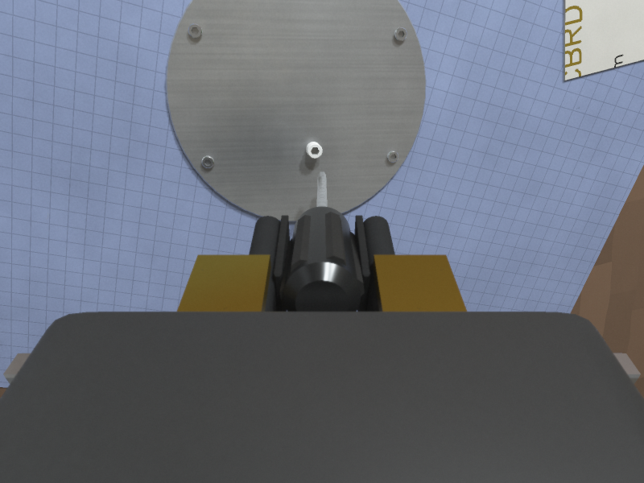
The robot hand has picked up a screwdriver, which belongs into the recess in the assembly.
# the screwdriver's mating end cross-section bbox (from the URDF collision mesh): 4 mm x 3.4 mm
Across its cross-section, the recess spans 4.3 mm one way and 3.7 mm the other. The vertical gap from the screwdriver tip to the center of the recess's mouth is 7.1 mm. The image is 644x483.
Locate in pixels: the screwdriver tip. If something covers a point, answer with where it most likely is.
[321, 175]
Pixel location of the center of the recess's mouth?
[315, 151]
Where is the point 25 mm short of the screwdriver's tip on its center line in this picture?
[321, 189]
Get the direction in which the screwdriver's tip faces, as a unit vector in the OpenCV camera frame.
[0.00, -0.39, 0.92]
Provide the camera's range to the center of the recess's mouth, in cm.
21.2 cm
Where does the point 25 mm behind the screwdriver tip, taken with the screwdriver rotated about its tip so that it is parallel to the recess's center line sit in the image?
[331, 188]
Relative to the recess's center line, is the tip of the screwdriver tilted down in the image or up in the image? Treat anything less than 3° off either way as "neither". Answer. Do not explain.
neither
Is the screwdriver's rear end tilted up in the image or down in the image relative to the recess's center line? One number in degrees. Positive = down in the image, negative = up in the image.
1
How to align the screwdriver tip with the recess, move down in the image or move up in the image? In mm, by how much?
10.2 mm up
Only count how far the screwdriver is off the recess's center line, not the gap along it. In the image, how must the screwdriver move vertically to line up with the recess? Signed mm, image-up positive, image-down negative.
+10.2 mm
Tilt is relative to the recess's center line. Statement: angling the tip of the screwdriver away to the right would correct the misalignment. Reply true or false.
false
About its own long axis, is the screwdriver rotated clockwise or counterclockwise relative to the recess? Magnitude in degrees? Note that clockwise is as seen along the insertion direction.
Can't tell exactly from this view: probably between 4° clockwise and 25° counterclockwise. A closer look or another angle would help.
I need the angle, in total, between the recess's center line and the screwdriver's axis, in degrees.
9
